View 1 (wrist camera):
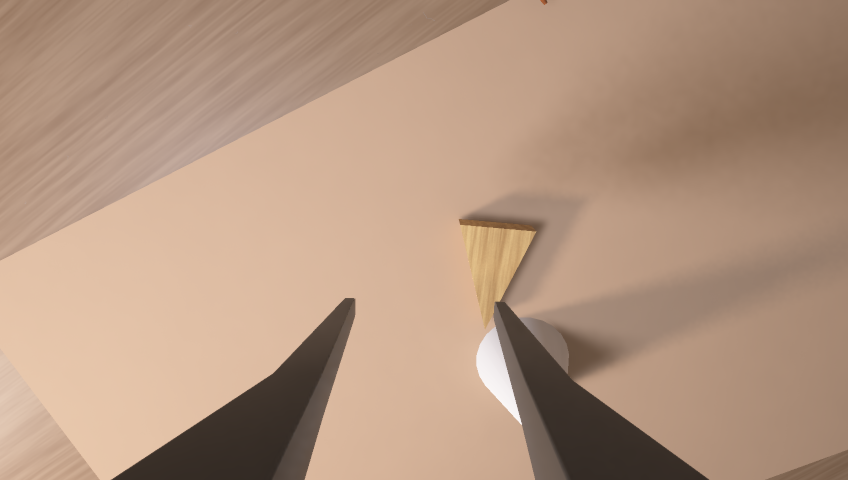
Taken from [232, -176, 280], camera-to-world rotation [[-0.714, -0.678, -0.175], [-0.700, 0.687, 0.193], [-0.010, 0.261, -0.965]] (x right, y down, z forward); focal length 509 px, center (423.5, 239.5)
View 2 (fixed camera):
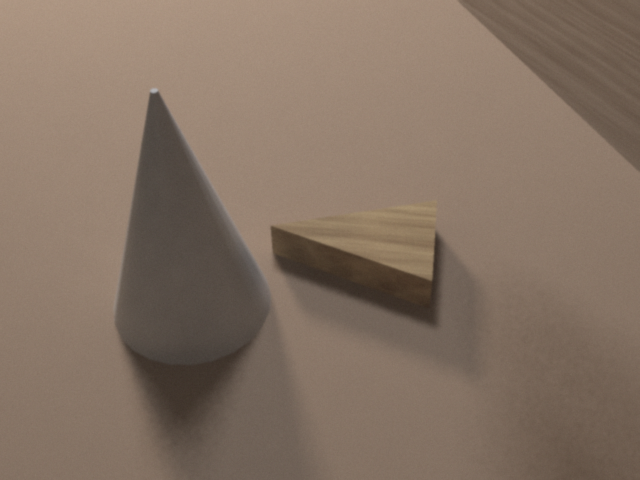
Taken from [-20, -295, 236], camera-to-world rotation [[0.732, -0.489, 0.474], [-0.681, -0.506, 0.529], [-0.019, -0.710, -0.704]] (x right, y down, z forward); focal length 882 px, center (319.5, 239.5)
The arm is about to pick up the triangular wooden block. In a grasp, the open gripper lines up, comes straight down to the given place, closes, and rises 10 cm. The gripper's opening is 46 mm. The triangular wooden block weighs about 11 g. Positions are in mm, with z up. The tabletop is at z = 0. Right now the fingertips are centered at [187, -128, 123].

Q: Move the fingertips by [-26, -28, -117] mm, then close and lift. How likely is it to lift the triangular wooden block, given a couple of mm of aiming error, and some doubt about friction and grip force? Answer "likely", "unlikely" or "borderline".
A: borderline
